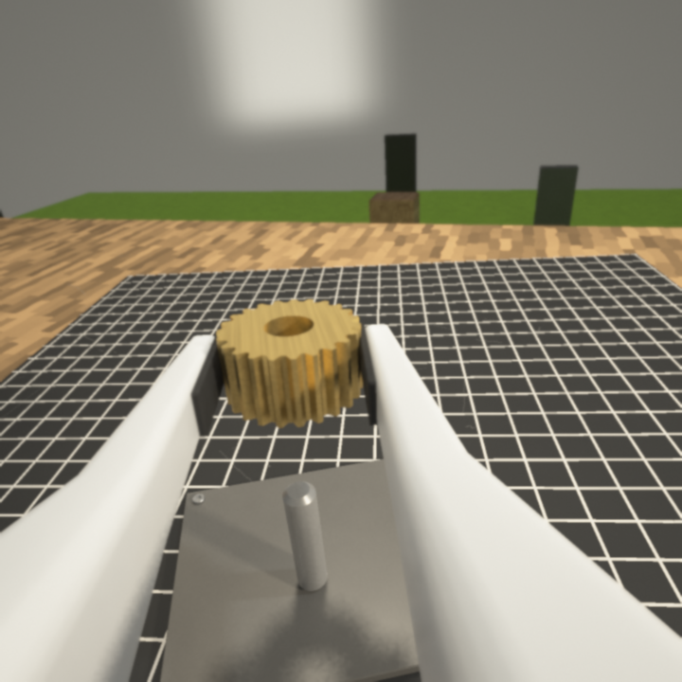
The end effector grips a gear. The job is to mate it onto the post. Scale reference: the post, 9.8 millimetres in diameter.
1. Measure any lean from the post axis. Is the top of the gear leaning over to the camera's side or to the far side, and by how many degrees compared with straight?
To the far side, 2 degrees.
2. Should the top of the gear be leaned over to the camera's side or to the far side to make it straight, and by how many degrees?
To the camera's side, 2 degrees.
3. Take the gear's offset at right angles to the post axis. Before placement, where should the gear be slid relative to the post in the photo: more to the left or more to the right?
It should be slid more to the left.
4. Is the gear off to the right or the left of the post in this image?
The right
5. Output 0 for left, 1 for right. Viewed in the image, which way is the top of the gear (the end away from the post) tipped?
1
